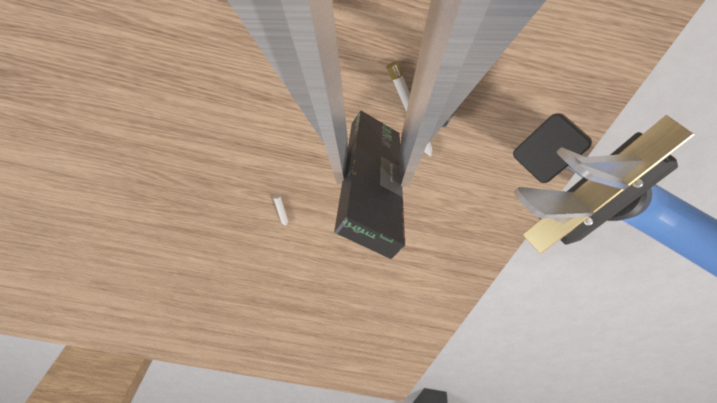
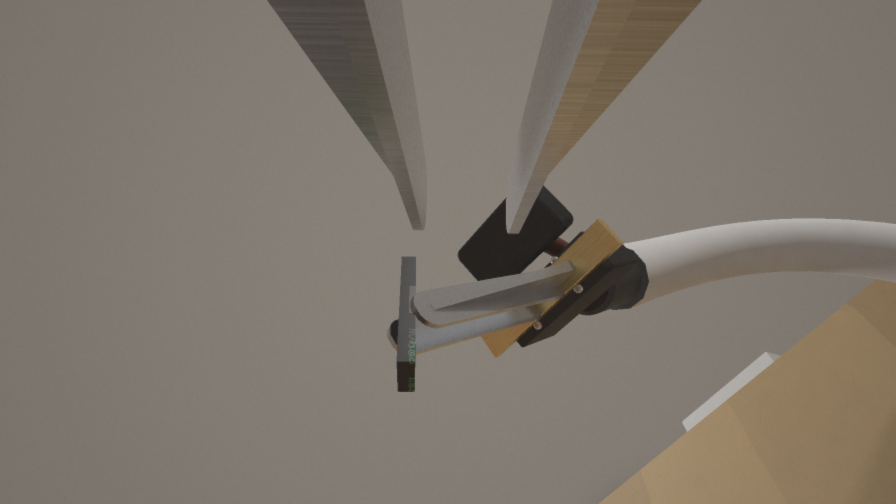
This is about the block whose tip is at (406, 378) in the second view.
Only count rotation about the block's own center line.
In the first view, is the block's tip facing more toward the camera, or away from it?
away
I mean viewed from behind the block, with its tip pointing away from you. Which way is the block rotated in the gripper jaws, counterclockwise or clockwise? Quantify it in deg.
30.6° clockwise
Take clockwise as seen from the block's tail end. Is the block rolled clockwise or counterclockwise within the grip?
clockwise
